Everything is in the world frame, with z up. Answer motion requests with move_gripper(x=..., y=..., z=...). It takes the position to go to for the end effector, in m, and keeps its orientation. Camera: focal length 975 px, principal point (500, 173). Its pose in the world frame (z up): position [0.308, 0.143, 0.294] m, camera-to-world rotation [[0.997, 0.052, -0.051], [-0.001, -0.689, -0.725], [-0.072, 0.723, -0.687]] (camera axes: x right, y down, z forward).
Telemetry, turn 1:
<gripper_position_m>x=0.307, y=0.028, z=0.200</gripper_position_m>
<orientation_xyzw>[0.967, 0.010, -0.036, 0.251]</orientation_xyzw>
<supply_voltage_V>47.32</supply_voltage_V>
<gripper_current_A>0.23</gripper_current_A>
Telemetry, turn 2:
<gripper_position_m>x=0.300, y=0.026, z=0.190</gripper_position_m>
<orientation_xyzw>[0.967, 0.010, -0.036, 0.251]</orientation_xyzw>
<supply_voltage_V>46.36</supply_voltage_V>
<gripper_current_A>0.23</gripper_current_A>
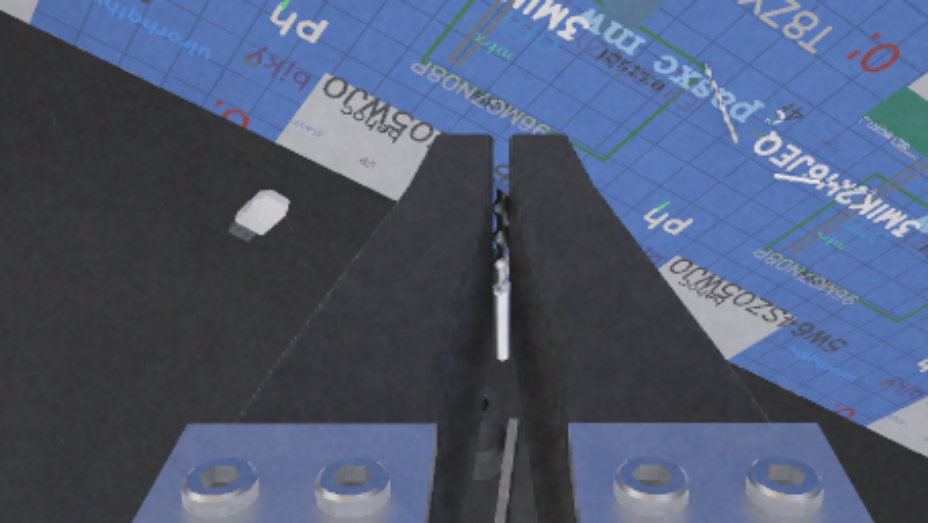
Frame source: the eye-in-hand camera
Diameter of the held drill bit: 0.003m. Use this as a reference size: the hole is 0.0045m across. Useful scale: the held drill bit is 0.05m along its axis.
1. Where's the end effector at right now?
x=0.300, y=0.026, z=0.190
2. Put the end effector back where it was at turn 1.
move_gripper(x=0.307, y=0.028, z=0.200)
